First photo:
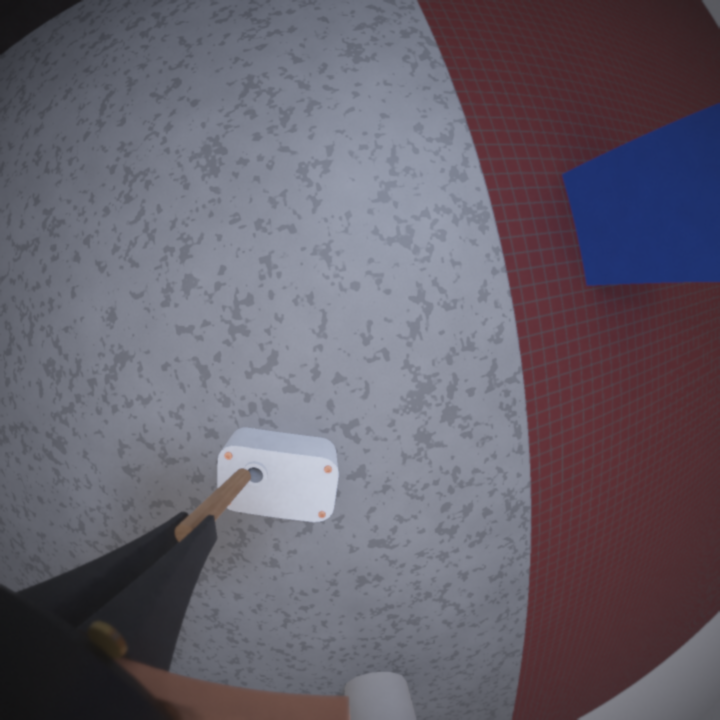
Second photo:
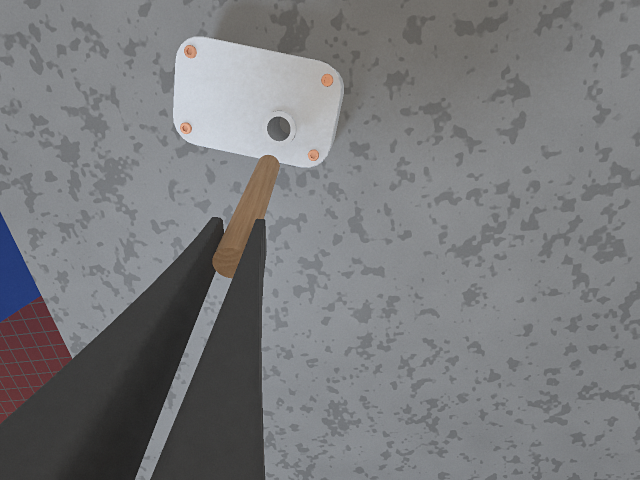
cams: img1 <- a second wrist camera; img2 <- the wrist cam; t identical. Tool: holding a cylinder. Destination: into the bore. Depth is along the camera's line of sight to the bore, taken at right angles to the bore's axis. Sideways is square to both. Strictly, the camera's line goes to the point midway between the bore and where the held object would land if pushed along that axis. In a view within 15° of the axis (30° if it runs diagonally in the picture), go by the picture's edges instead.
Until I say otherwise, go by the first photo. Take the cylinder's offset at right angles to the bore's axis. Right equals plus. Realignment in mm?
4.6 mm

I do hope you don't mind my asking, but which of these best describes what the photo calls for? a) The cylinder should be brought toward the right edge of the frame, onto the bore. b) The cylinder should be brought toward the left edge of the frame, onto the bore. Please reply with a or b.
a

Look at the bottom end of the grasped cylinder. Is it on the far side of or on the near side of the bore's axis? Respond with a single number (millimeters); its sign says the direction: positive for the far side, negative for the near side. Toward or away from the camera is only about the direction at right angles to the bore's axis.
-8.0

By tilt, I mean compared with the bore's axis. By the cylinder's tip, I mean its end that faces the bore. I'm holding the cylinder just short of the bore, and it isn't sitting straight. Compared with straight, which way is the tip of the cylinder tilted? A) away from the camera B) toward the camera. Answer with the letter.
A

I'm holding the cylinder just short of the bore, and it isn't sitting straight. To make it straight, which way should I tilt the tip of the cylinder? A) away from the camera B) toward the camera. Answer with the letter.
B

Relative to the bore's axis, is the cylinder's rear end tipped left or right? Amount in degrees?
Left, 8°
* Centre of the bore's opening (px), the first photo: (254, 475)
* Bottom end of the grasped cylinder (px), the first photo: (243, 475)
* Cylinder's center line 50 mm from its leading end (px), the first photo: (194, 526)
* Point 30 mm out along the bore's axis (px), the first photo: (242, 507)
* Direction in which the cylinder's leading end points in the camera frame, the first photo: [-0.03, 0.00, 1.00]
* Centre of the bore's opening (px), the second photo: (278, 129)
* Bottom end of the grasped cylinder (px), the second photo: (268, 165)
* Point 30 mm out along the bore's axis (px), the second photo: (258, 139)
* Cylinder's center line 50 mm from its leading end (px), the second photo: (237, 246)
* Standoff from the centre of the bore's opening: 19.8 mm
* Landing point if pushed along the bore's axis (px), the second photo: (280, 155)
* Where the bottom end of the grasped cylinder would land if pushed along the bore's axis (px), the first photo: (251, 457)

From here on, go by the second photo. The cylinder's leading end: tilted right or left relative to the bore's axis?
Left
